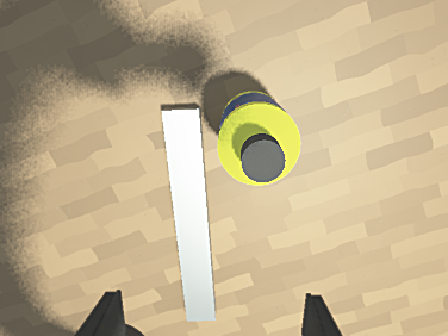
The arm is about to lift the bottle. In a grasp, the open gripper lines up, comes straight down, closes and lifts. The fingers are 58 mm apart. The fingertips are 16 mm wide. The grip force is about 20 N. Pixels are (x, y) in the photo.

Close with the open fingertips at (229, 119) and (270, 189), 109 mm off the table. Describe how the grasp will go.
It's held firmly, and lifts cleanly.
